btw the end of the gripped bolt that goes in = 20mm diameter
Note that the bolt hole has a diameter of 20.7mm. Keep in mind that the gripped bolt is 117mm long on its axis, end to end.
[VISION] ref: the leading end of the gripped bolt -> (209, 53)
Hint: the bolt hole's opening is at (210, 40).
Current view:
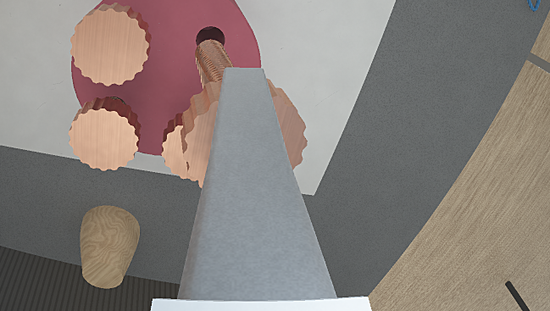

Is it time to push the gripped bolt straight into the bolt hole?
No. Tilt the gripped bolt's rear end 4 degrees to the left, pivoting on its tip. Shift the gripped bolt 0.0020 m to the right. Then push it straight in.
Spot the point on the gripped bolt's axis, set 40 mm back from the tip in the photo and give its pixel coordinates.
(218, 75)
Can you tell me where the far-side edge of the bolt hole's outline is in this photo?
(212, 53)
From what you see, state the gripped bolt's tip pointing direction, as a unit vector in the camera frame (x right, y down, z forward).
[-0.19, -0.52, 0.84]
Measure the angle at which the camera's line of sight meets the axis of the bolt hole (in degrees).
17 degrees
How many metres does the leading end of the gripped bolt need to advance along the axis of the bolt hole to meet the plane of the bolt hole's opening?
Unclear at this size: probably 0.0080 to 0.0370 m. A closer look would help.
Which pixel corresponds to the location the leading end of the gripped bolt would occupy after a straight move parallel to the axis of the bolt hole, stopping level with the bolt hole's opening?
(207, 41)
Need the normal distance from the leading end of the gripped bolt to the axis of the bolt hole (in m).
0.0020 m
